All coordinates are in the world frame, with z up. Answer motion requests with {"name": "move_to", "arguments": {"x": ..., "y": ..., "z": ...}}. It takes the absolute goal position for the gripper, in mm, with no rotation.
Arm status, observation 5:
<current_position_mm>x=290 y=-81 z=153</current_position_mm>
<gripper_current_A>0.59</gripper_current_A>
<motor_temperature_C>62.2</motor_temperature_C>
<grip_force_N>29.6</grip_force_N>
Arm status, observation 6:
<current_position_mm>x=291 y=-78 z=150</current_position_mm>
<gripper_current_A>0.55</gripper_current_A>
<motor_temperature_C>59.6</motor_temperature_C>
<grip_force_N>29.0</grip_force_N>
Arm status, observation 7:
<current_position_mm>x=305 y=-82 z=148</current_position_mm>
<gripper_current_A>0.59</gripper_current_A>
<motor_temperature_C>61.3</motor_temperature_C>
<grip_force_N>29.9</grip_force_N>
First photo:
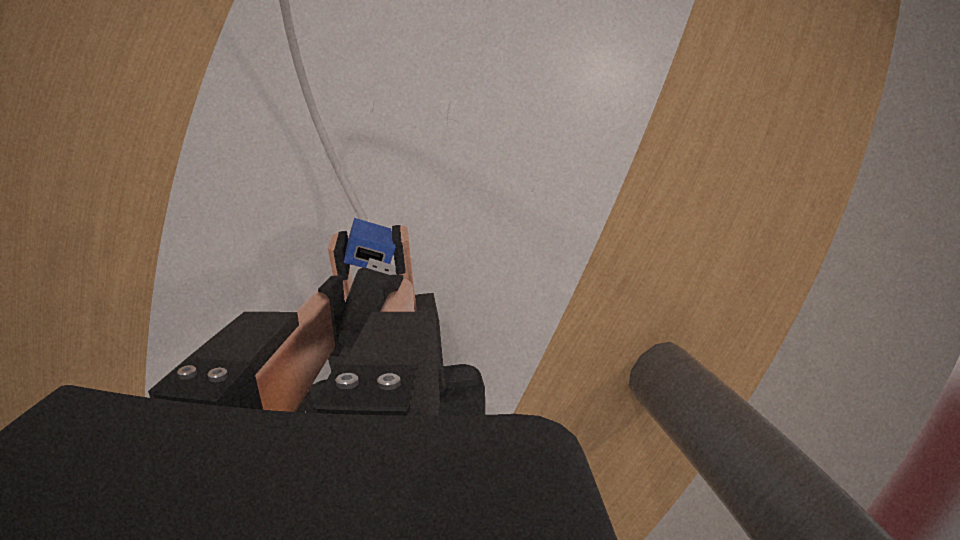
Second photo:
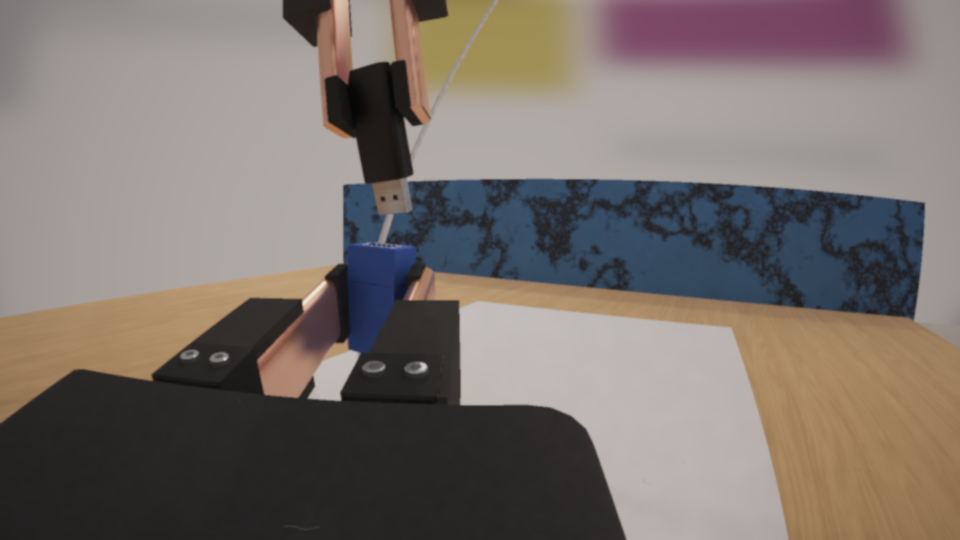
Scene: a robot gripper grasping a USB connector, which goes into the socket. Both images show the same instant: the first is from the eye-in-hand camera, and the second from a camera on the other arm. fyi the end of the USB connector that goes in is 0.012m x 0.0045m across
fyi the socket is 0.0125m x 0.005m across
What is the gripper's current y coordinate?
-82
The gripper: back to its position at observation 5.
{"name": "move_to", "arguments": {"x": 290, "y": -81, "z": 153}}
